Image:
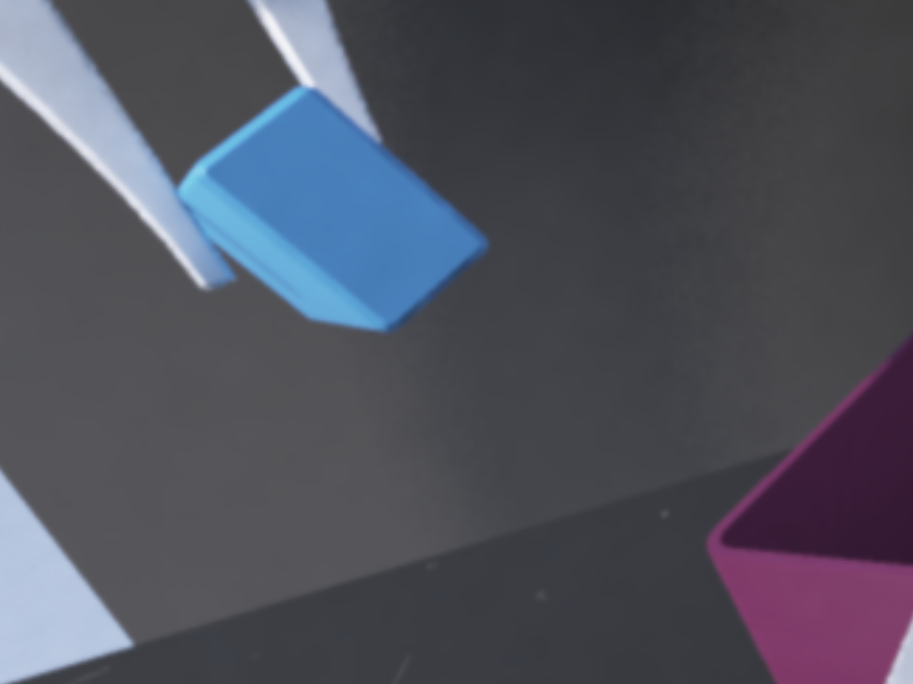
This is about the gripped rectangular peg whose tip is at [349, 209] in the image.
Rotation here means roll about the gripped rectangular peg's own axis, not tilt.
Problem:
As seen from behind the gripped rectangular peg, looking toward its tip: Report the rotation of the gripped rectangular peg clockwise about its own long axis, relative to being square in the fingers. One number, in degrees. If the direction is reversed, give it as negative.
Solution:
17

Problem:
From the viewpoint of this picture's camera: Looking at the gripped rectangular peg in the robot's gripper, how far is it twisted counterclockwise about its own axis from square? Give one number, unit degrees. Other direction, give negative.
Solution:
17

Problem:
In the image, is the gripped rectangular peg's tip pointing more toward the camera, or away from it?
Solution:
Toward

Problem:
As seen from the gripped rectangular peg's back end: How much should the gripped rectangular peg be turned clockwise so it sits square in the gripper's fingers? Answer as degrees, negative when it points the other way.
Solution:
-17

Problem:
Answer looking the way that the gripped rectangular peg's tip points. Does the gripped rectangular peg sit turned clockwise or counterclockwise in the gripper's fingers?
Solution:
Clockwise
